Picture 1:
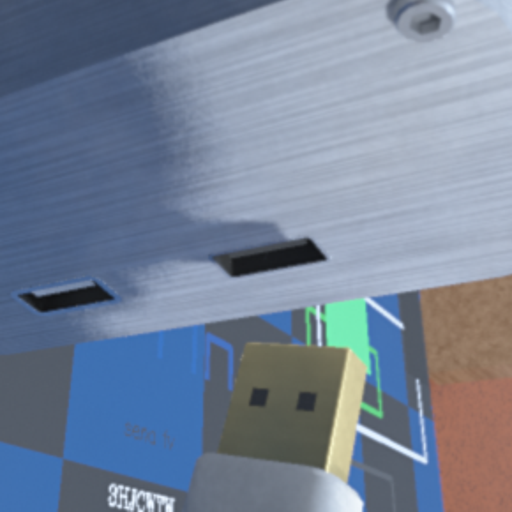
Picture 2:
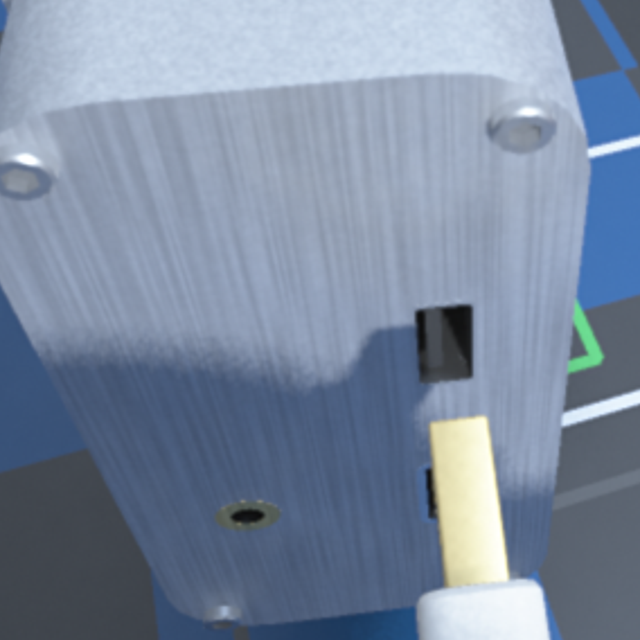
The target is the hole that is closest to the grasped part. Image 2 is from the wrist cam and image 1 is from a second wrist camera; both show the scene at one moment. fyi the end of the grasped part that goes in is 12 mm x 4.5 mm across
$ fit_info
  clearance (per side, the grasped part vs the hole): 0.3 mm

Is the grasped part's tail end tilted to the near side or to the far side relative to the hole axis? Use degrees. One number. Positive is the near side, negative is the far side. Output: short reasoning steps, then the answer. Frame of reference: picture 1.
Tip at [305, 353]
10 mm back along its center line: [283, 453]
If it were straight, that would be at [300, 453]
The difference has a component of 3.4 px to the far side
At about 3.81 px/mm, that's 3.4 / 3.81 = 0.9 mm
Its tail end leans asin(0.9 / 10) = 5° that way, so its tip points to the near side
Answer: -5
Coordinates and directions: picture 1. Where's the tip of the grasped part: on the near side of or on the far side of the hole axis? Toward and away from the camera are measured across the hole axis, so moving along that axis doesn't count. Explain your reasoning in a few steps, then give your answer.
Picture 1: tip at [305, 353], hole at [268, 258]
Picture 2: tip at [458, 441], hole at [445, 345]
Let g be the gap along the axis, d the offset away from picture 1's camera, and s the offset to the right in picture 1
s ≈ 4.5 mm
In picture 1 it looks 9.1 mm out along the axis: 0.86 g + 0.51 d - 0.01 s = 9.1
In picture 2 it looks 0.1 mm across the axis (right is positive): 0.86 d + 0.51 s = 0.1
Solving: g = 12.1 mm, d = -2.6 mm
Answer: near side
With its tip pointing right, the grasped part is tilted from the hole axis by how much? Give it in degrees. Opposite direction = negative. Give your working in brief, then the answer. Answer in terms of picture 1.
Tip at [305, 353]
10 mm back along its center line: [283, 453]
If it were straight, that would be at [300, 453]
The difference has a component of 16.8 px left
At about 10.71 px/mm, that's 16.8 / 10.71 = 1.6 mm
Its tail end leans asin(1.6 / 10) = 9° that way, so its tip points right
Answer: 9
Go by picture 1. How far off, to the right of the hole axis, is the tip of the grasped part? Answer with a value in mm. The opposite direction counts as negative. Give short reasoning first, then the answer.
Tip at [305, 353], hole at [268, 258]
Gap along the axis ≈ 12.2 mm
Pushed straight in, it lands at [310, 249]
Its miss has a component of 40.5 px right
Scale that way ≈ 8.99 px/mm
Offset = 40.5 / 8.99 = 4.5 mm
Answer: 4.5
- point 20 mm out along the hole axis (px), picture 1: [254, 434]
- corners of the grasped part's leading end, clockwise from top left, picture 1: [244, 341], [349, 346], [368, 366], [265, 359]
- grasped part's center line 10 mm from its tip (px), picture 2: [474, 574]
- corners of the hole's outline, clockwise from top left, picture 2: [414, 308], [472, 302], [473, 378], [419, 384]
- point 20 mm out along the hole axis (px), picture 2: [472, 565]
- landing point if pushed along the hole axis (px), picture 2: [442, 313]
